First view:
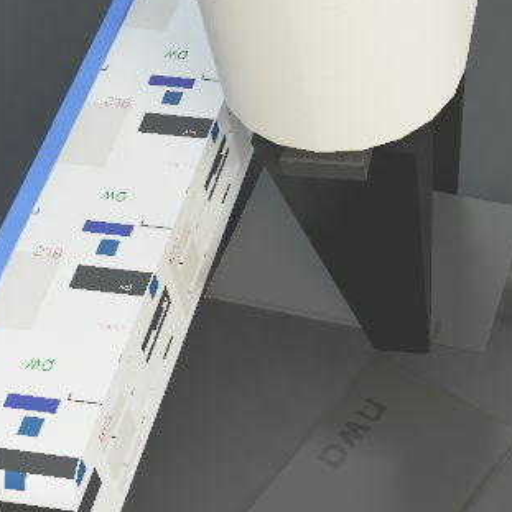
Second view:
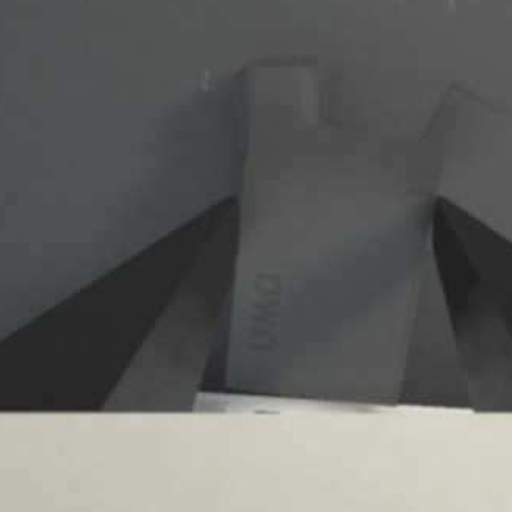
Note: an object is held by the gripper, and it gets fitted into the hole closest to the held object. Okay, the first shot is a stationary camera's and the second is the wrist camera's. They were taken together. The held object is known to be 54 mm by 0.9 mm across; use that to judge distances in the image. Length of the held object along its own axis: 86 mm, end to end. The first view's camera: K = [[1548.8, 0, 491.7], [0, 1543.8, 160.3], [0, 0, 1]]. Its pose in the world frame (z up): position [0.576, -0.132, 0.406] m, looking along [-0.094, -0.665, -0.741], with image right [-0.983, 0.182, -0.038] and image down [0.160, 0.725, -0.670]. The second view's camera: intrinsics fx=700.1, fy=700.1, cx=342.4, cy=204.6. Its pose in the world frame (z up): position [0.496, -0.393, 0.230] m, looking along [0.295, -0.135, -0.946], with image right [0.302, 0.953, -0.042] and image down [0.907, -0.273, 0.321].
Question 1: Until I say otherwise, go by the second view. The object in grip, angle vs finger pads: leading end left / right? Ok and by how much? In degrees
Left, 8 degrees
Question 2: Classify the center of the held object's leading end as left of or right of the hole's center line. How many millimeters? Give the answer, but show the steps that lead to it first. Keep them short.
Leading end at (311, 397), hole at (312, 415)
Gap along the axis ≈ 6.9 mm
Pushed straight in, it lands at (310, 415)
Its miss has a component of 2.1 px left
Scale that way ≈ 3.16 px/mm
Offset = 2.1 / 3.16 = 0.7 mm
Final answer: Left, 0.7 mm
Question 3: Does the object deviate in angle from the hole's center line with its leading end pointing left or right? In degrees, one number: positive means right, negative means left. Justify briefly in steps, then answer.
Leading end at (311, 397)
50 mm back along its center line: (332, 250)
If it were straight, that would be at (316, 249)
The difference has a component of 15.6 px right
At about 3.45 px/mm, that's 15.6 / 3.45 = 4.5 mm
Its back end leans asin(4.5 / 50) = 5° that way, so its leading end points left
Final answer: -5
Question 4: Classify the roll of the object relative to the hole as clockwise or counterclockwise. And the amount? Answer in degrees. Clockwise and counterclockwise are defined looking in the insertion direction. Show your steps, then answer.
Across its leading end, its midline runs from (229, 387) to (392, 406)
Matched to the hole, that would run from (230, 385) to (392, 408)
So it's rolled about 2° counterclockwise
Final answer: Counterclockwise, 2 degrees
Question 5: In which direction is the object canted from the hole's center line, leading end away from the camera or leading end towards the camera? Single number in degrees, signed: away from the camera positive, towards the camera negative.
0
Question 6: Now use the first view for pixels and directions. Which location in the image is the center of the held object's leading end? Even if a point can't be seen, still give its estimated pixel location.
(236, 226)
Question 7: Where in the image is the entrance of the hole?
(214, 226)
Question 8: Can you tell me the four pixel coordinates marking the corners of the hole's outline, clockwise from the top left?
(238, 157), (240, 162), (188, 300), (186, 295)
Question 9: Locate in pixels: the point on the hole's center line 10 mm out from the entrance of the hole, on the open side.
(245, 229)
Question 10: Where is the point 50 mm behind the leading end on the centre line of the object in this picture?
(391, 256)
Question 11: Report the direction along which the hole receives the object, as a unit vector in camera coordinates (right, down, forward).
[-0.98, -0.10, 0.14]
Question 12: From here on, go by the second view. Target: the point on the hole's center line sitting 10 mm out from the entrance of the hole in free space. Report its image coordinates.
(313, 388)
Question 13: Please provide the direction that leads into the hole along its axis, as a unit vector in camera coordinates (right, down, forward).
[-0.05, 0.95, 0.32]
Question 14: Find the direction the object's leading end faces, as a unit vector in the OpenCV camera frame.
[-0.14, 0.94, 0.31]
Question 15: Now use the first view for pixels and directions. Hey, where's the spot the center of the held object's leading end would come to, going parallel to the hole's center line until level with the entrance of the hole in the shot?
(215, 224)
